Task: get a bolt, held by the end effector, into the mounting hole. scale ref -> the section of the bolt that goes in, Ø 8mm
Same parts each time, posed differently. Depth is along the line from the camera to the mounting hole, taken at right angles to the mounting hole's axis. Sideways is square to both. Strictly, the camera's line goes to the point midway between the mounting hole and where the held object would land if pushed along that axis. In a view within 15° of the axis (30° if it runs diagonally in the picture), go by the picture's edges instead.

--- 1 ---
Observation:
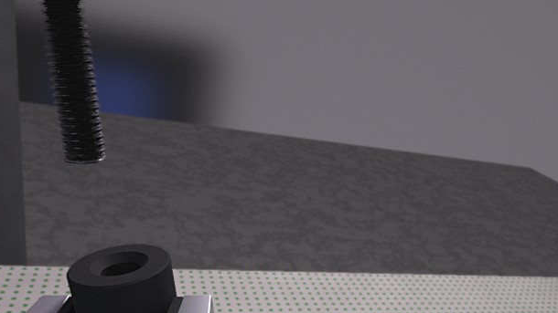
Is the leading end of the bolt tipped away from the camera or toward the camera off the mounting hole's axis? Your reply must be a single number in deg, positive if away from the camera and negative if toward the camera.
1.8
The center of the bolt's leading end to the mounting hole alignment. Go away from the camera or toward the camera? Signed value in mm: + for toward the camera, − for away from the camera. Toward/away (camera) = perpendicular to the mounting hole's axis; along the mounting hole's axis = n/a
4.7
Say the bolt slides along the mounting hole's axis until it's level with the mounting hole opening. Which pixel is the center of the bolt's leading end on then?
[107, 256]

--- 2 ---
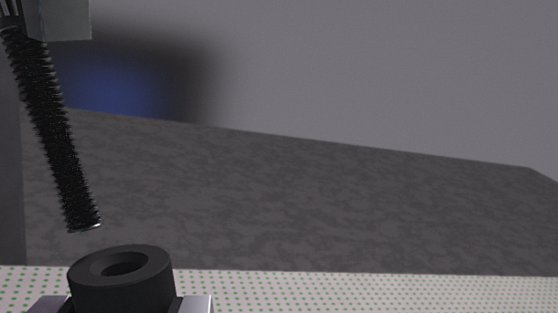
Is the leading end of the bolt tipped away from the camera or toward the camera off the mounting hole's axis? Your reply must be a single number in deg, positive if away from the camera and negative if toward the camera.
-12.8
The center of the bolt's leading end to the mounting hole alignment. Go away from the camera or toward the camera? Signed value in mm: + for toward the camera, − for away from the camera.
10.2
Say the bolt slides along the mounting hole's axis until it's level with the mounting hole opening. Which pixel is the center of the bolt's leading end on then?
[91, 250]

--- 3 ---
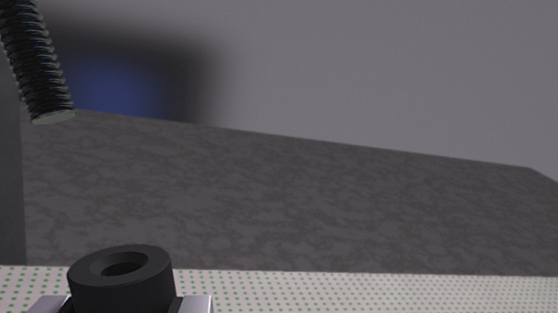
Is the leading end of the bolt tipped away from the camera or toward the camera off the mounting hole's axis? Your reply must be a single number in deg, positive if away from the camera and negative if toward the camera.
-18.9
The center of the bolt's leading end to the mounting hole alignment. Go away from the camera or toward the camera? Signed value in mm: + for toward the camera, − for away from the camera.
-0.7
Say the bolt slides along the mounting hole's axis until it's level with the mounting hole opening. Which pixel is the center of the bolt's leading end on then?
[91, 270]

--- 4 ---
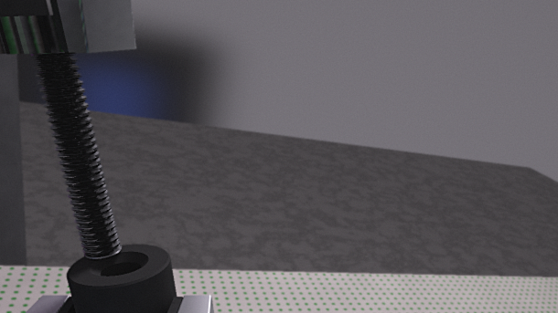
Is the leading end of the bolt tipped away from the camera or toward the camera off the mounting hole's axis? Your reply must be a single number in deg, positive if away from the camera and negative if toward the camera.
0.8
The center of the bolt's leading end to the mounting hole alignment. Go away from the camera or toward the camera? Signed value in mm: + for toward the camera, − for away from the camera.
6.7
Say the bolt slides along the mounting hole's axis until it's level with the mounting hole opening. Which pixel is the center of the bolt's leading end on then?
[103, 253]

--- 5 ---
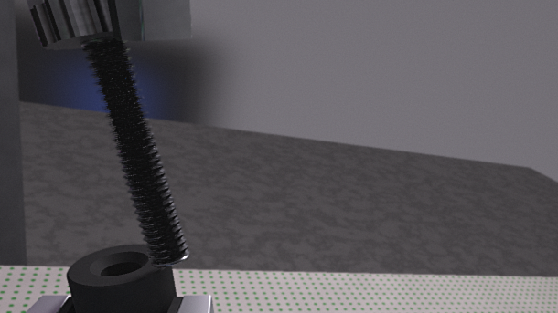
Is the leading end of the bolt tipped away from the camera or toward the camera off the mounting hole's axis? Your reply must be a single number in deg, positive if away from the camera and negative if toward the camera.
-7.5
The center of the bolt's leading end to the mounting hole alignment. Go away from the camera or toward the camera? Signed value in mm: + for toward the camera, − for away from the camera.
-8.6
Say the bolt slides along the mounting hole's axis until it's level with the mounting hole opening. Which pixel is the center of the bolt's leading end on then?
[173, 271]

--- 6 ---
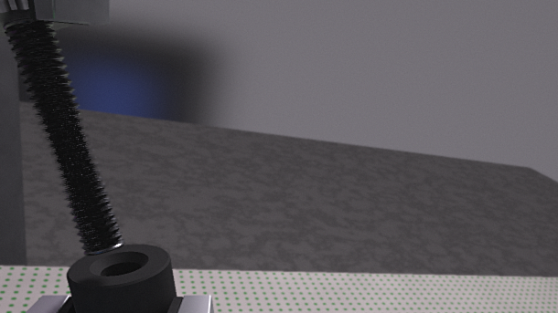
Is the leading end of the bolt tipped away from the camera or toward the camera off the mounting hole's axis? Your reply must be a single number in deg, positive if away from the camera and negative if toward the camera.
-11.6
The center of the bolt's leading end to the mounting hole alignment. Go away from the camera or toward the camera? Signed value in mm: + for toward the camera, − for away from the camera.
-5.1
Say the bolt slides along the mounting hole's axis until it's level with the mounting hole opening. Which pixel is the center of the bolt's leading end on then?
[111, 275]

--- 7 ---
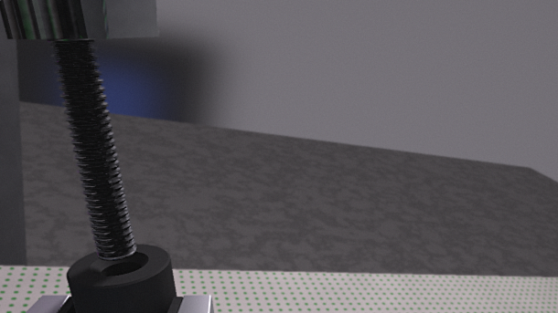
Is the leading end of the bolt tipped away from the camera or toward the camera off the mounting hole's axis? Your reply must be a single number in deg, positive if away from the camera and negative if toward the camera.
0.0
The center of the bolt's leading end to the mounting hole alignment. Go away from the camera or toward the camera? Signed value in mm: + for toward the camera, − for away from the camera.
0.0
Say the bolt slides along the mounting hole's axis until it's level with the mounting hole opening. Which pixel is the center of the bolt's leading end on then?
[119, 263]

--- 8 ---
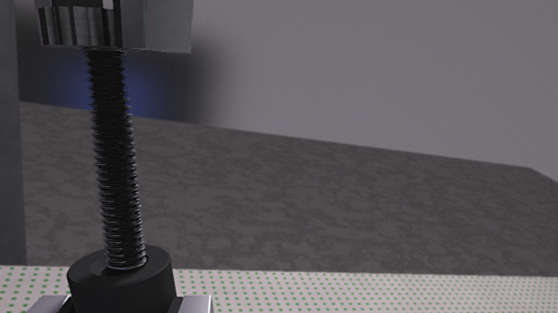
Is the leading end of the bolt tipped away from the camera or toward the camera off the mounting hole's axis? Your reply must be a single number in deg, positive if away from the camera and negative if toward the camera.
-4.1
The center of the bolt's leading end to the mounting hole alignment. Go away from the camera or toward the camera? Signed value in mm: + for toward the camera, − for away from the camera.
-2.6
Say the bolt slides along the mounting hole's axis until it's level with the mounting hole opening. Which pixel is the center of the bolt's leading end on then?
[127, 266]
